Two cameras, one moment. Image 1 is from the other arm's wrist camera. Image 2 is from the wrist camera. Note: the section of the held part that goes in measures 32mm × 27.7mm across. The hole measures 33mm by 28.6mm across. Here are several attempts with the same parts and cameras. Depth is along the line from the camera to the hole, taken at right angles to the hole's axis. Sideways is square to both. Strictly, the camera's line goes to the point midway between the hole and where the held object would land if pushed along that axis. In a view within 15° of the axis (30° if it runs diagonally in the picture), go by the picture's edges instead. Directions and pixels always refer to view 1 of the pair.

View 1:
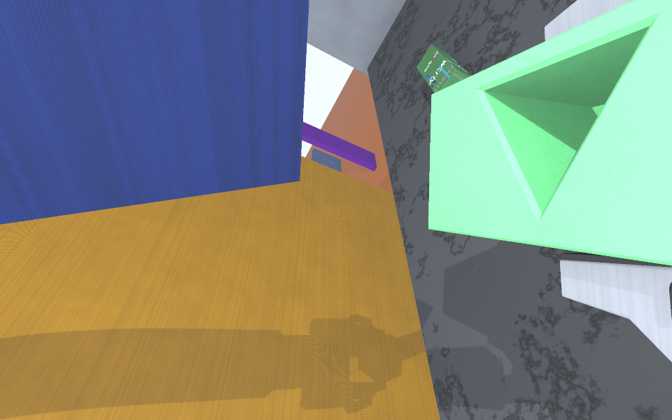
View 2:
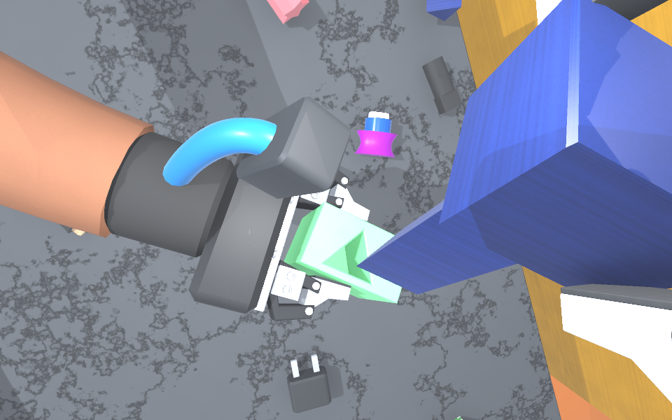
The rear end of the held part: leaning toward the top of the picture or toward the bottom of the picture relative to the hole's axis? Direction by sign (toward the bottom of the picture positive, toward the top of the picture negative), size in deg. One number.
7.4
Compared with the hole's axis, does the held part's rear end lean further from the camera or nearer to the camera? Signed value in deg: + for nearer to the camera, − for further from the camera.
8.3
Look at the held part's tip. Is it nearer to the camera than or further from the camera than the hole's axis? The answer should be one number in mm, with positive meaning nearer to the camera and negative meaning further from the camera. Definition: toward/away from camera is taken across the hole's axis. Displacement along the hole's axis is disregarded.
-2.8

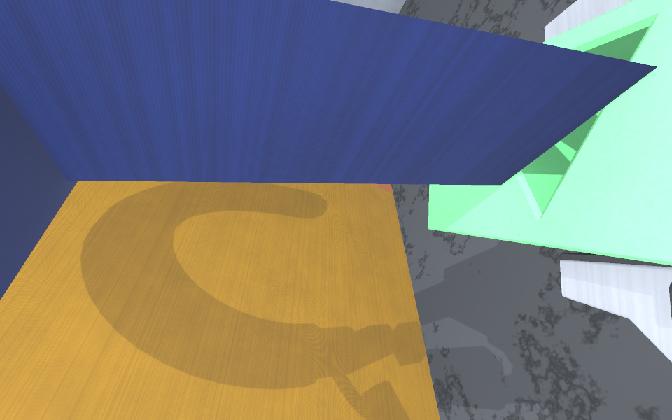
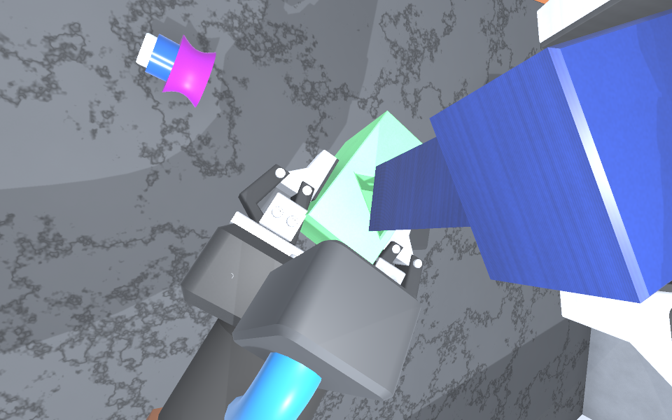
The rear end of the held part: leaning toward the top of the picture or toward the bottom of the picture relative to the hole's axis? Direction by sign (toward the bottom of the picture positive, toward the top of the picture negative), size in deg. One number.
1.0
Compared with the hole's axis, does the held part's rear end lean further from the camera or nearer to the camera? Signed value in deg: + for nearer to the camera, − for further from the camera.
0.4

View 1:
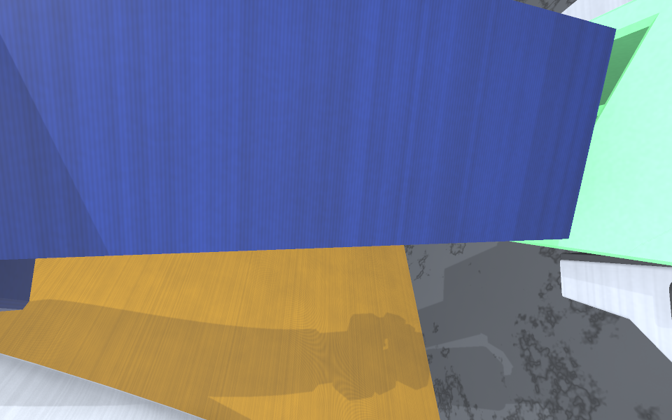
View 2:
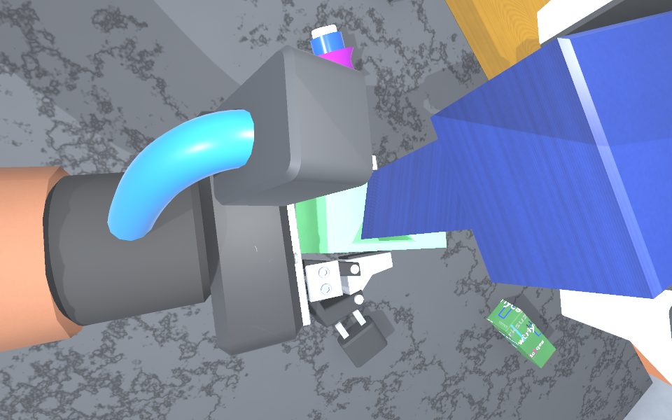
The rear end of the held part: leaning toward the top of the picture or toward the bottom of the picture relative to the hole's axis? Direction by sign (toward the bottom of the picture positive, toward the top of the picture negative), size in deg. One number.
0.0
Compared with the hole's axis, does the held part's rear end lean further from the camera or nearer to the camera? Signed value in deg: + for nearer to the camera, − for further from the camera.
0.0
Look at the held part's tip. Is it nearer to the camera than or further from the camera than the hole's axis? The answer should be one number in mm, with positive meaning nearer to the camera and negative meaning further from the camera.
4.8

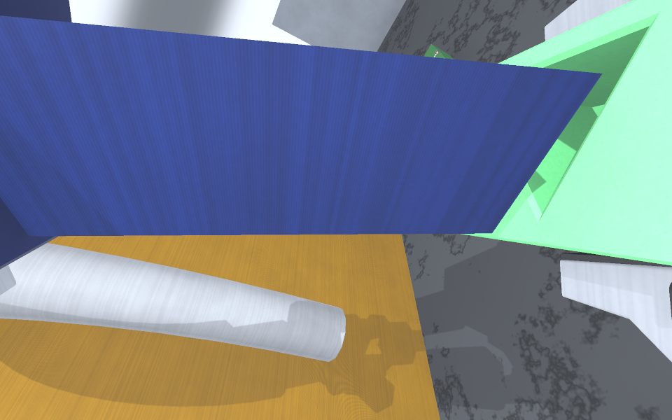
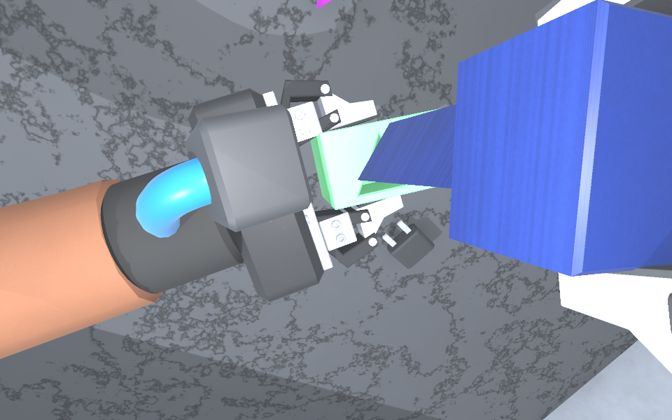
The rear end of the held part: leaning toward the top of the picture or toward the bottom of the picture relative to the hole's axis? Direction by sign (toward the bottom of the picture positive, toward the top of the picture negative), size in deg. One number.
2.6
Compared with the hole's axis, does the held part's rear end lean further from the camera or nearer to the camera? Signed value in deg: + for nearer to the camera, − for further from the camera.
-8.8
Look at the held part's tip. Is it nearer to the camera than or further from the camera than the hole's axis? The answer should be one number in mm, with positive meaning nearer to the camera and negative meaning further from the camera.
2.3

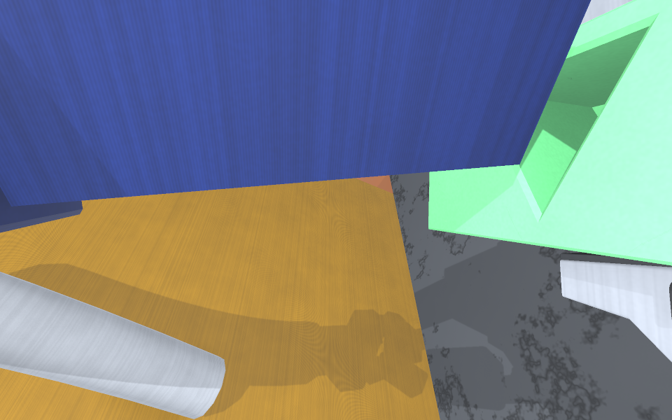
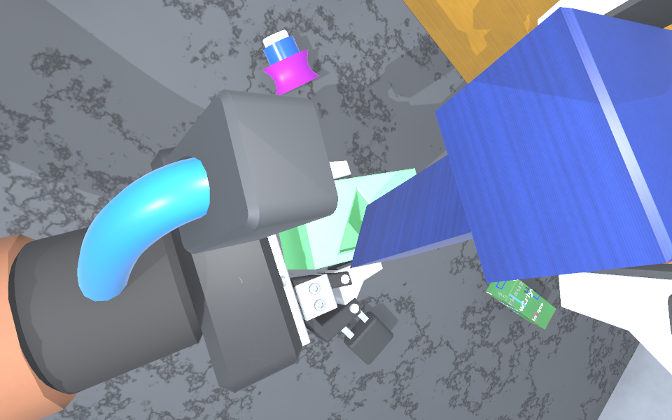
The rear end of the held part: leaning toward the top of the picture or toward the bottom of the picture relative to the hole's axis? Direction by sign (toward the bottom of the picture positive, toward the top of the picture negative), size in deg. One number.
7.1
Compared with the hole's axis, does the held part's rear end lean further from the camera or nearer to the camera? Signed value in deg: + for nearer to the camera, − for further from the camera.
-0.8

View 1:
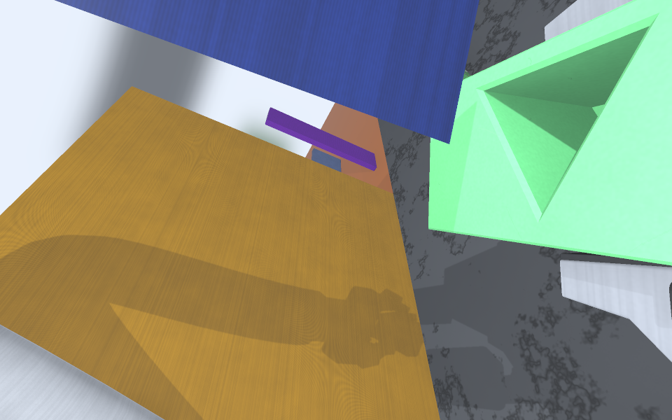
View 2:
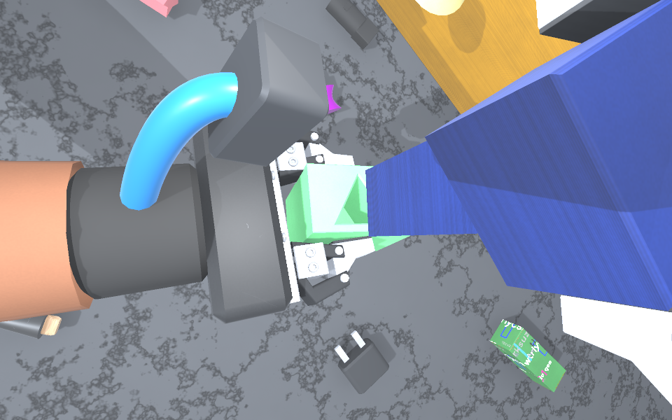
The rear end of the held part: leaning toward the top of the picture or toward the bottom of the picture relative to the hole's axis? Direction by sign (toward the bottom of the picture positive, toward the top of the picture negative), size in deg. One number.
-12.0
